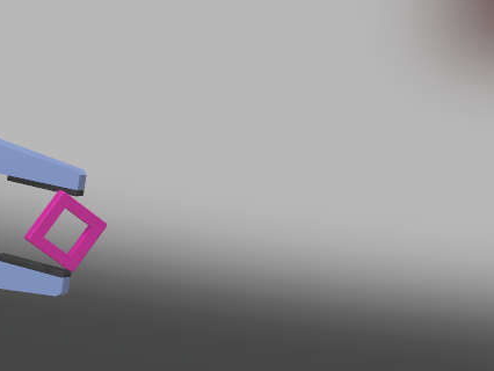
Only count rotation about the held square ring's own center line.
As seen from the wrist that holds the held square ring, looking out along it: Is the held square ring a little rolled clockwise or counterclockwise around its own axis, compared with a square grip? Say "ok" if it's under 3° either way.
Counterclockwise
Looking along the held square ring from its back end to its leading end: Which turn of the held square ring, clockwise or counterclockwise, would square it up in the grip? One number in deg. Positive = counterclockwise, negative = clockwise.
-29
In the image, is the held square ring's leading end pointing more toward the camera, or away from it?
Toward
